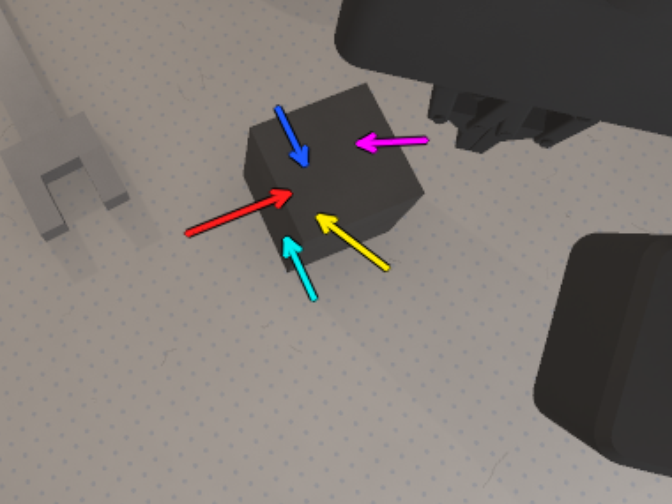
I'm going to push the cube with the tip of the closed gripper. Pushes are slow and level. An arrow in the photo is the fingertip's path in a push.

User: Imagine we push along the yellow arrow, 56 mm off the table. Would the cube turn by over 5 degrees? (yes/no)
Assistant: yes
